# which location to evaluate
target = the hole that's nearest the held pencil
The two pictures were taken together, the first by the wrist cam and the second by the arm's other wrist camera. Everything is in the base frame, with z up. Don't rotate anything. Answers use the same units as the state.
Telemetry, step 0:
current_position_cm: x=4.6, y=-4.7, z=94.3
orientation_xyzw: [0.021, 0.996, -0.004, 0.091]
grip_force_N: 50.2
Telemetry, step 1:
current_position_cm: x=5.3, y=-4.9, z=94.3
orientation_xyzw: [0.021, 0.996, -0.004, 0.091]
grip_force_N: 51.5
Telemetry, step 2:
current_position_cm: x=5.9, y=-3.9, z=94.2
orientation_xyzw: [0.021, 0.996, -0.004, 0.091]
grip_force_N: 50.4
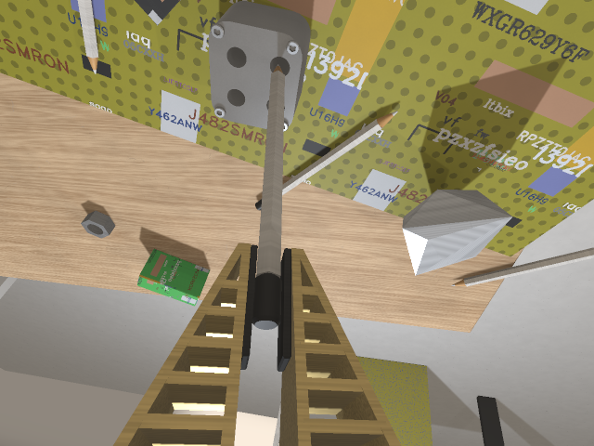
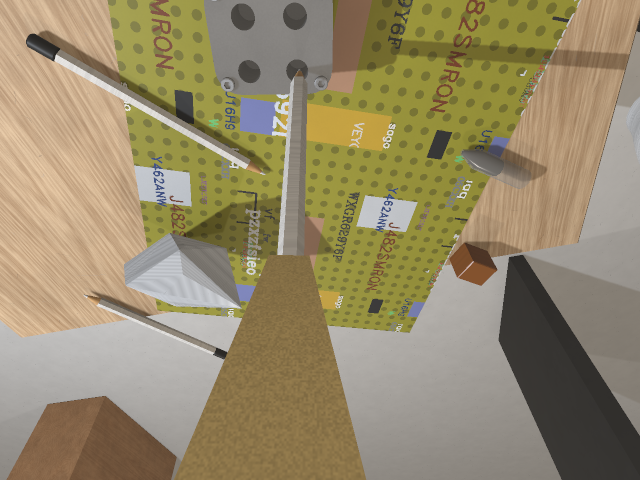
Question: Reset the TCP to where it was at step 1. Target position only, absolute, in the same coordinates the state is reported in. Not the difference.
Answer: x=5.3, y=-4.9, z=94.3

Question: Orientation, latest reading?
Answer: [0.021, 0.996, -0.004, 0.091]

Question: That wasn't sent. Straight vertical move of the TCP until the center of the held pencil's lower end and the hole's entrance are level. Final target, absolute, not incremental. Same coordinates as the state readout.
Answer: x=5.9, y=-3.9, z=94.1

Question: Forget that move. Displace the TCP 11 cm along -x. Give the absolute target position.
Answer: x=-5.1, y=-3.9, z=94.2
